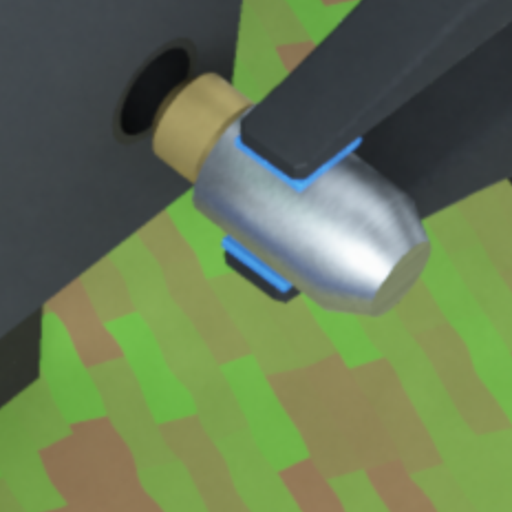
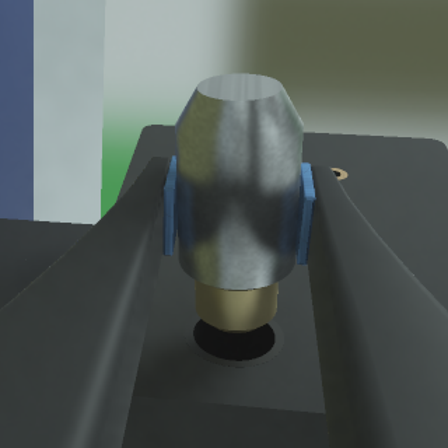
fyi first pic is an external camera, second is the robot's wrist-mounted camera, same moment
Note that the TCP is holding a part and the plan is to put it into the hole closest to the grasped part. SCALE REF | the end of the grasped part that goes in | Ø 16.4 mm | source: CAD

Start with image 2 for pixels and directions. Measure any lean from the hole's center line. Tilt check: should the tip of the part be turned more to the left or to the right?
left
